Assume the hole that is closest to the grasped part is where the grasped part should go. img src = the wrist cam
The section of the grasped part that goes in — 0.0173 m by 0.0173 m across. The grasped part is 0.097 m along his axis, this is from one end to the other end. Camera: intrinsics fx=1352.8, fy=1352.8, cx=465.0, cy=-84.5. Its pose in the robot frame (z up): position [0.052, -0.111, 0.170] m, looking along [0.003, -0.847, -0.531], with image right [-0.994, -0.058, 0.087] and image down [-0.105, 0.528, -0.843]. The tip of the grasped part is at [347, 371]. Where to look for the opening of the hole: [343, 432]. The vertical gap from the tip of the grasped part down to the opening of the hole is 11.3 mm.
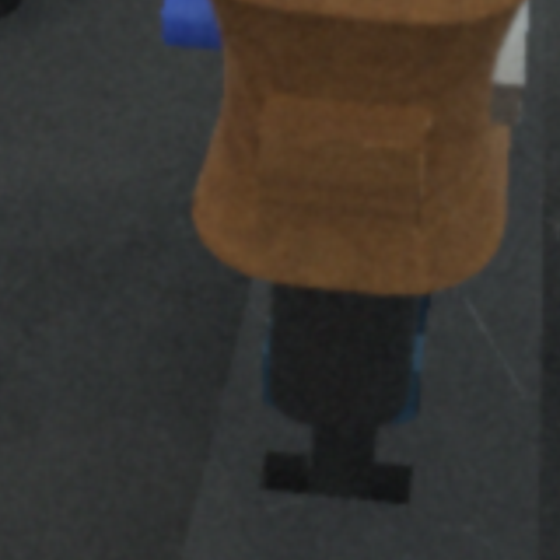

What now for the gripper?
It's lined up and straight, so guide it straight in.
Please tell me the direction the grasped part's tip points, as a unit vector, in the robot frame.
[0.00, 0.00, -1.00]
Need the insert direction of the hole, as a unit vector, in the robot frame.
[0.00, 0.00, -1.00]
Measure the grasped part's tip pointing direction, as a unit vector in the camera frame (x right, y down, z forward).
[-0.09, 0.84, 0.53]
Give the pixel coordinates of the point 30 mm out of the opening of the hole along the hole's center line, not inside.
[354, 259]
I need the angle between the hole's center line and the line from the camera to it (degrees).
37 degrees
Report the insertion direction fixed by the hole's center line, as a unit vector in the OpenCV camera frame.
[-0.09, 0.84, 0.53]
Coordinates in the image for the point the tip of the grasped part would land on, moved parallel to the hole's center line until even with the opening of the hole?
[343, 432]
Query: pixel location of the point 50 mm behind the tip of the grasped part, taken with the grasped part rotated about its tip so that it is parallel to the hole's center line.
[368, 33]
